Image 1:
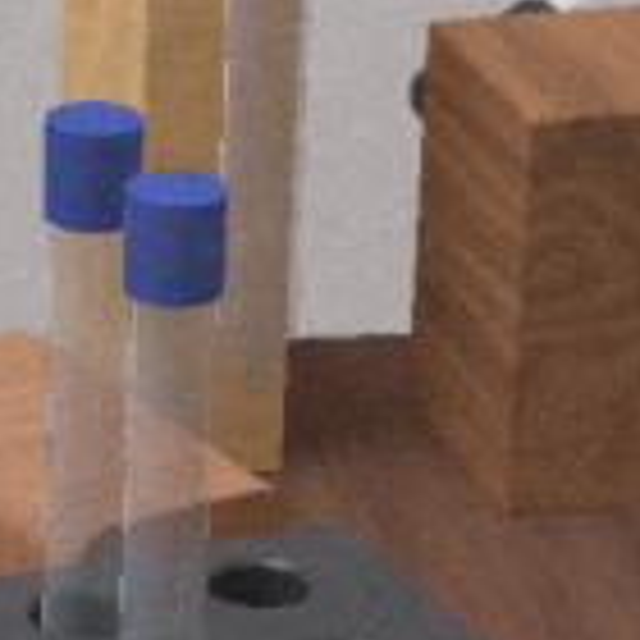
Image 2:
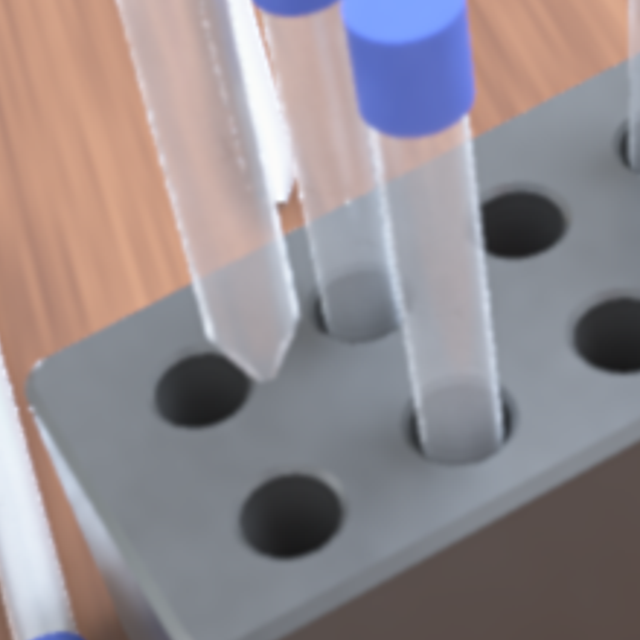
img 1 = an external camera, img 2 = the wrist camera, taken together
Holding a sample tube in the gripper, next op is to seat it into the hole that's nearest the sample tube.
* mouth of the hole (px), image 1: (258, 582)
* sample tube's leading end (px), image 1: (255, 391)
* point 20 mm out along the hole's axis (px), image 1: (265, 406)
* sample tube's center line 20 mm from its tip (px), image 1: (261, 210)
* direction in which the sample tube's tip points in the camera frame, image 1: [0.02, 0.93, 0.38]
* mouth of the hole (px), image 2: (289, 511)
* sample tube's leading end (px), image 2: (264, 372)
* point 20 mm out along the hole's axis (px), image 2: (256, 386)
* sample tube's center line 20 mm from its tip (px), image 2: (227, 219)
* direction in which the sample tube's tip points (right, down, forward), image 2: [0.19, 0.63, 0.75]
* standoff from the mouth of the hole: 21.7 mm
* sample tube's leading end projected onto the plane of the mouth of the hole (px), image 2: (300, 509)
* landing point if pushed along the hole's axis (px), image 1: (247, 581)
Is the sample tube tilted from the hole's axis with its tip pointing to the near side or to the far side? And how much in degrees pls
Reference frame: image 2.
0 degrees
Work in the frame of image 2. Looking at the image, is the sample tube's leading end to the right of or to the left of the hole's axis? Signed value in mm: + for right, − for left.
1.1
